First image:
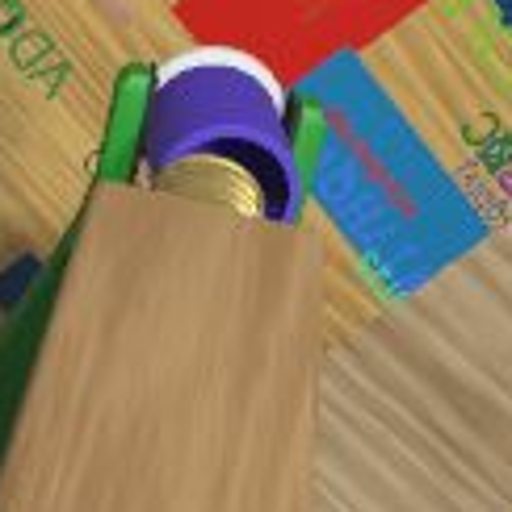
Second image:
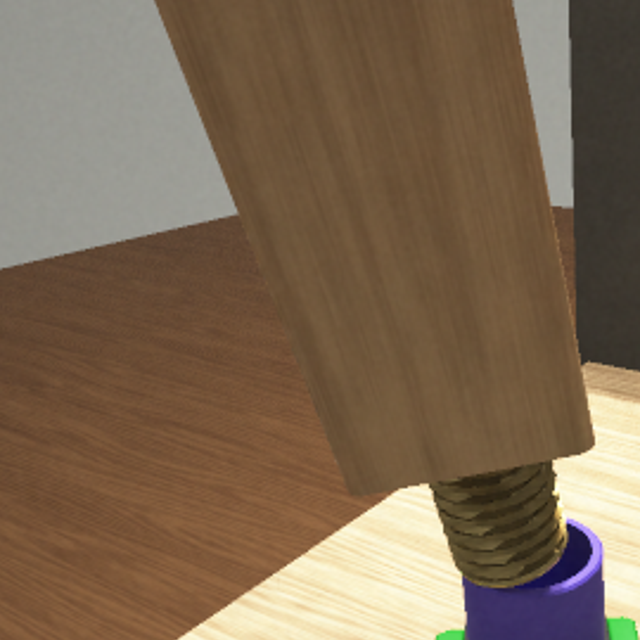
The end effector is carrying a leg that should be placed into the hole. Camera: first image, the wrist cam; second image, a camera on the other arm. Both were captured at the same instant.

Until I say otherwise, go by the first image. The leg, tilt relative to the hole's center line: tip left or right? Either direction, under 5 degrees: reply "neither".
right

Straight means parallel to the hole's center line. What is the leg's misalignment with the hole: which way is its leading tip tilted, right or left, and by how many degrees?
Right, 11 degrees

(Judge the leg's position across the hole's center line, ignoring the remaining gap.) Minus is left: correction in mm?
2.9 mm

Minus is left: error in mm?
-2.9 mm

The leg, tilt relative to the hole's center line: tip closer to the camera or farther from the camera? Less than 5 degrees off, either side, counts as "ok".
ok

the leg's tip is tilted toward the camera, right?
yes
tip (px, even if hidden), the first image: (206, 204)
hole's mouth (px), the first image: (227, 195)
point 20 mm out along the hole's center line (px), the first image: (242, 264)
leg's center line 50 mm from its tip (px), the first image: (157, 450)
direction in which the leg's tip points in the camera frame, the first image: [0.09, -0.52, 0.85]
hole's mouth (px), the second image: (532, 550)
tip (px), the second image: (511, 547)
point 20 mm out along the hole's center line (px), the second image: (525, 419)
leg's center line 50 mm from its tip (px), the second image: (414, 192)
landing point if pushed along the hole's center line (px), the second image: (512, 557)
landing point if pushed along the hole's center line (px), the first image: (205, 199)
